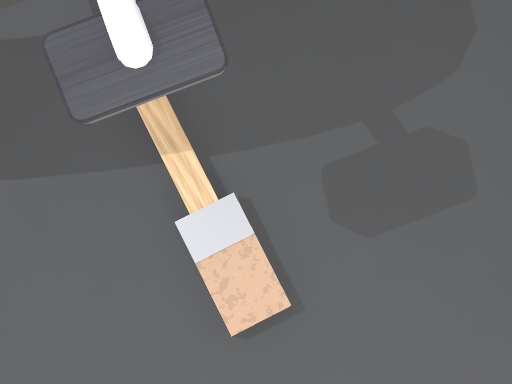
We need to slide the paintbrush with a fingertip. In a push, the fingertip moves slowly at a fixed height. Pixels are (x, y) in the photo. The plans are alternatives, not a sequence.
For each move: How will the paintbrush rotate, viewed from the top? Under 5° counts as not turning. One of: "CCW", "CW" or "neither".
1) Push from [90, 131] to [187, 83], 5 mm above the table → CW
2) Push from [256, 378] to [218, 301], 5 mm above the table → neither
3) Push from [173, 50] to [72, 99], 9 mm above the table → CCW
